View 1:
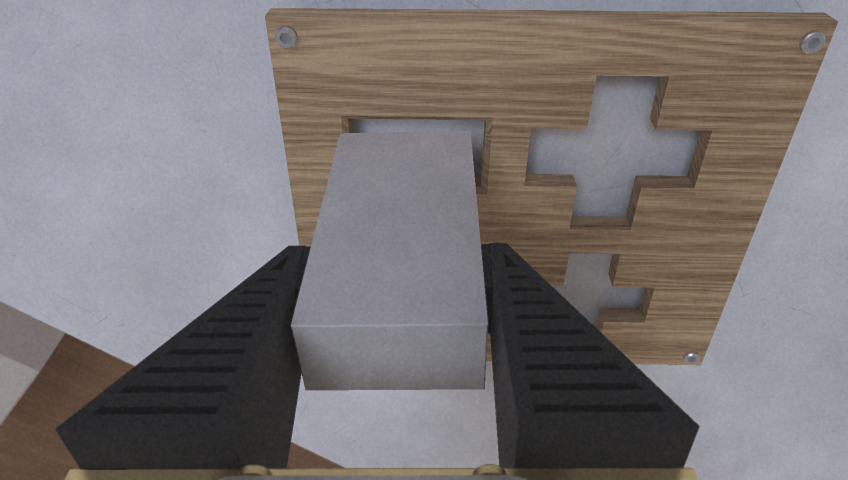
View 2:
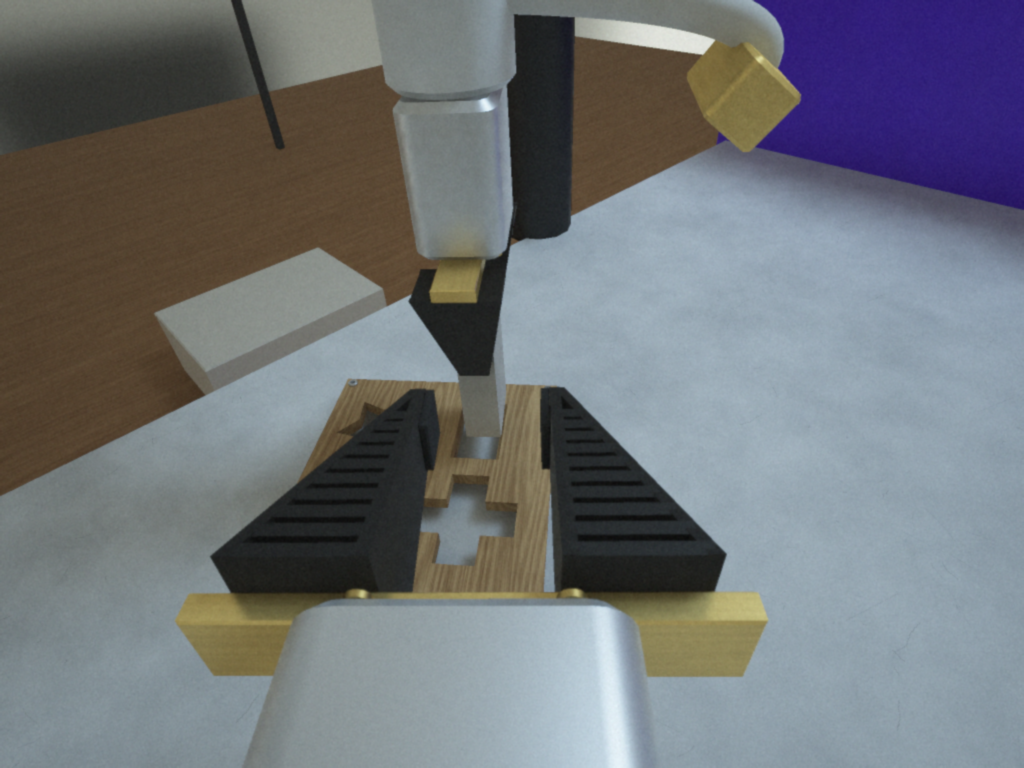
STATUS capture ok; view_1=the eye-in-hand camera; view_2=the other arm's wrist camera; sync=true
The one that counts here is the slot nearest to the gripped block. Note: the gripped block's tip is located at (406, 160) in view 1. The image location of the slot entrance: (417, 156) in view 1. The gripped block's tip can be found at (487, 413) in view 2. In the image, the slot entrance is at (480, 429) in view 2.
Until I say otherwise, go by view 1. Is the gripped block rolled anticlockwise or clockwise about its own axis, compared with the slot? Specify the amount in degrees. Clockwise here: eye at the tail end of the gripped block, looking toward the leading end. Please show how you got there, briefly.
Across its leading end, its midline runs from (343, 161) to (469, 159)
Matched to the slot, that would run from (343, 160) to (469, 161)
So it's rolled about 2° anticlockwise
So: 2° anticlockwise
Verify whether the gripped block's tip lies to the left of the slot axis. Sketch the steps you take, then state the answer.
Leading end at (406, 160), slot at (417, 156)
Gap along the axis ≈ 10.9 mm
Pushed straight in, it lands at (408, 143)
Its miss has a component of 9.8 px to the left
Scale that way ≈ 3.12 px/mm
Offset = 9.8 / 3.12 = 3.1 mm
So: yes
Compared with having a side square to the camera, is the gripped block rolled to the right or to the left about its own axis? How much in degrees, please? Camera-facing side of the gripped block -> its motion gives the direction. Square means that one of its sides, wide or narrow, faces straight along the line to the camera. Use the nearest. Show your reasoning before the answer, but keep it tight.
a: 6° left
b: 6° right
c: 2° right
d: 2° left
Across its leading end, its midline runs from (343, 161) to (469, 159)
Square to the camera, that would run from (343, 155) to (469, 165)
So it's rolled about 6° to the left
So: a
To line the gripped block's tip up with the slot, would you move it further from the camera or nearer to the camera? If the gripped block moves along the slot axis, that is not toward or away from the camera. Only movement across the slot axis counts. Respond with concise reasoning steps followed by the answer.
View 1: leading end at (406, 160), slot at (417, 156)
View 2: leading end at (487, 413), slot at (480, 429)
Let g be the gap along the axis, d the offset away from view 1's camera, and s the offset to the right in view 1
s ≈ -3.1 mm
In view 1 it looks 1.4 mm out along the axis: 0.5 g + 0.87 d + 0.01 s = 1.4
In view 2 it looks 8.8 mm out along the axis: 0.71 g + 0.21 d - 0.68 s = 8.8
Solving: g = 10.8 mm, d = -4.5 mm
So: further
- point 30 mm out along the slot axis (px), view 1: (413, 209)
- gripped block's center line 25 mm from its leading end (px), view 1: (403, 207)
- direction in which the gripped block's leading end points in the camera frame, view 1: [0.02, -0.61, 0.79]
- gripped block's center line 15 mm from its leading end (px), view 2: (485, 395)
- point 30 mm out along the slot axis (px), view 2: (475, 392)
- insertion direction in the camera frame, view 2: [0.04, 0.75, 0.65]
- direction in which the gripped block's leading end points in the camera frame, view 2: [0.05, 0.75, 0.66]
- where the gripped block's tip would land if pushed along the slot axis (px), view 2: (488, 426)
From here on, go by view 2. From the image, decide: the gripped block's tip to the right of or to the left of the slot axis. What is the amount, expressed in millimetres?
5.3 mm right
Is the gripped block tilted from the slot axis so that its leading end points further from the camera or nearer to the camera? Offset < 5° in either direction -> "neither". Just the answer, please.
neither
